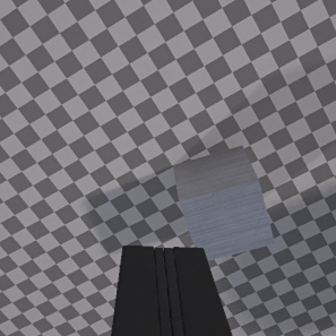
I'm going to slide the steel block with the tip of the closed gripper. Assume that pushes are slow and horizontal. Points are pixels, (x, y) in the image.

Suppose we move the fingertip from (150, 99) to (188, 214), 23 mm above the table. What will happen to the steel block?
It slides, and turns counterclockwise by about 45° (seen from above).
